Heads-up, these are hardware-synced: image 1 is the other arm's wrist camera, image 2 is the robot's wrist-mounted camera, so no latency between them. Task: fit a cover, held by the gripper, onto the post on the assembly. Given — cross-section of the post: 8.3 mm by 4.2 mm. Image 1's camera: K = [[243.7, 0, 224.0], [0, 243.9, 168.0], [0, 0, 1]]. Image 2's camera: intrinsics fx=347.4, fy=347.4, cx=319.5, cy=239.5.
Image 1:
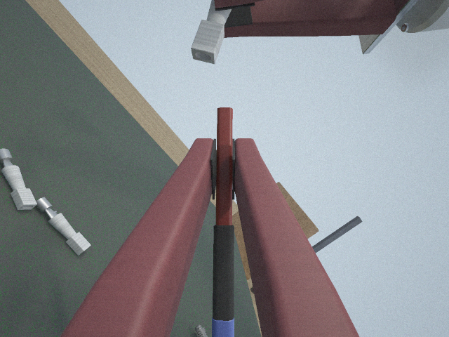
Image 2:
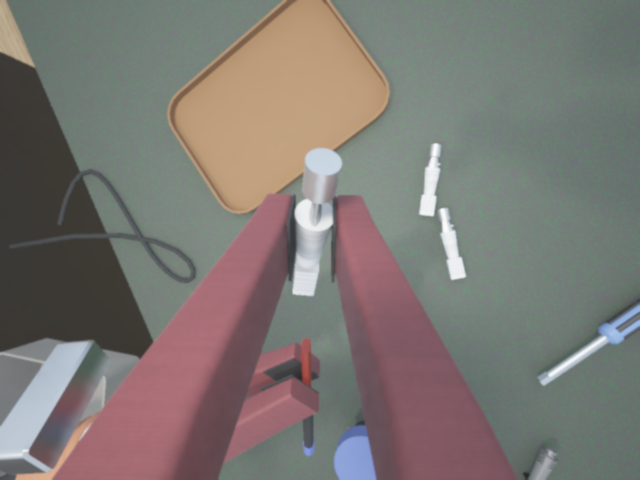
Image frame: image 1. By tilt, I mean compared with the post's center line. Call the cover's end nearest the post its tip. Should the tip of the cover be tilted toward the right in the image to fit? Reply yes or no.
yes
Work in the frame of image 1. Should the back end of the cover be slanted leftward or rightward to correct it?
It should be slanted leftward.
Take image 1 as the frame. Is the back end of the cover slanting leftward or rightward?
It slants rightward.
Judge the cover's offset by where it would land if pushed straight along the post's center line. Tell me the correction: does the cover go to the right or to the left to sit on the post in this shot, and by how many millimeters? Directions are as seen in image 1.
To the right, 12.2 millimeters
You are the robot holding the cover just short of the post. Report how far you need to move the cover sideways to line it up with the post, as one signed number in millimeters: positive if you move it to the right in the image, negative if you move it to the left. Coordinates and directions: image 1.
+12.2 mm
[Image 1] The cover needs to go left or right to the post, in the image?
Right
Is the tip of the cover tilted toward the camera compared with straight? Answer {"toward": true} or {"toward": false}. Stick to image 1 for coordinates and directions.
{"toward": true}
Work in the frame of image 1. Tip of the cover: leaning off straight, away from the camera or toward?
Toward
